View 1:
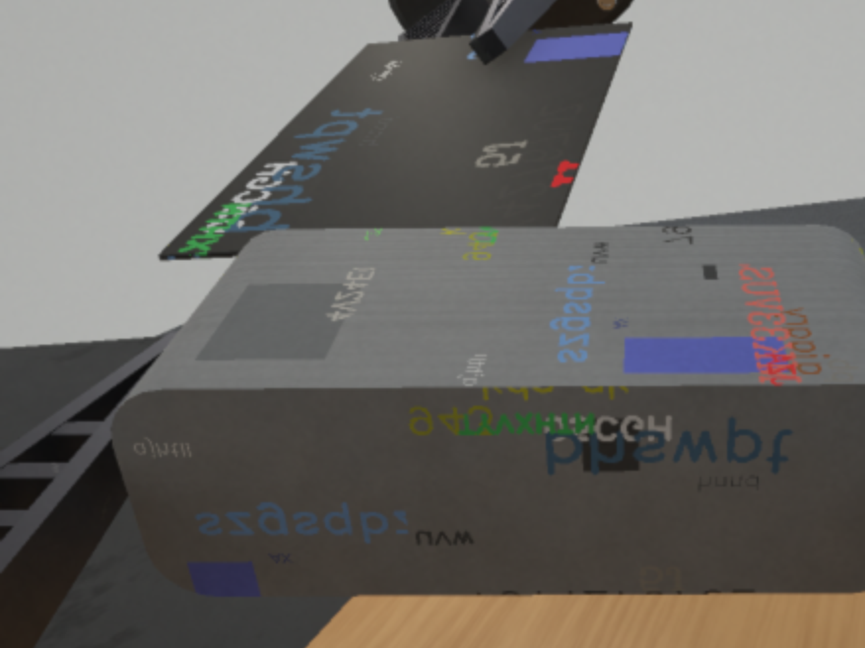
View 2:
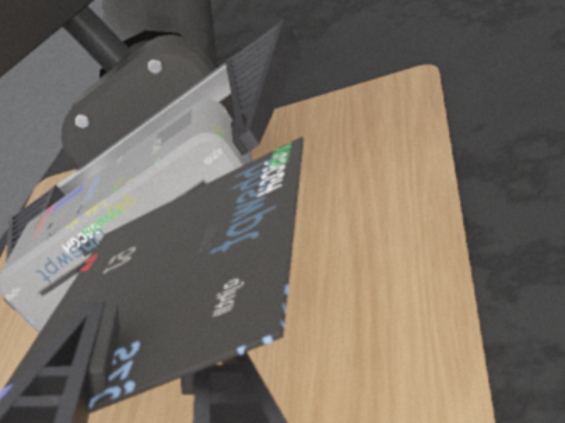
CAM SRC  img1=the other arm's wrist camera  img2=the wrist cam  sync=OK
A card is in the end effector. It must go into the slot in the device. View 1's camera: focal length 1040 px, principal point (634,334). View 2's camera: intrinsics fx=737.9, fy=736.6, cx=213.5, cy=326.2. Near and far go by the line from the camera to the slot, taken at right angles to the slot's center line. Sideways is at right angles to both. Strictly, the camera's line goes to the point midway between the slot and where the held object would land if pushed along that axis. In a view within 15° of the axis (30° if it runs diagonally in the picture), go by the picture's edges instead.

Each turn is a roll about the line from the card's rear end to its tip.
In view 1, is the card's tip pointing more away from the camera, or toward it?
Toward
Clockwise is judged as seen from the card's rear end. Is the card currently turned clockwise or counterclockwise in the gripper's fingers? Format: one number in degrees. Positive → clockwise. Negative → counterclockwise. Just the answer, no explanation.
-28
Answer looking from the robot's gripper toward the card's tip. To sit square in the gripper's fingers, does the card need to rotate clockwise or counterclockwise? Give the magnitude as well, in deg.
Clockwise, 28 degrees
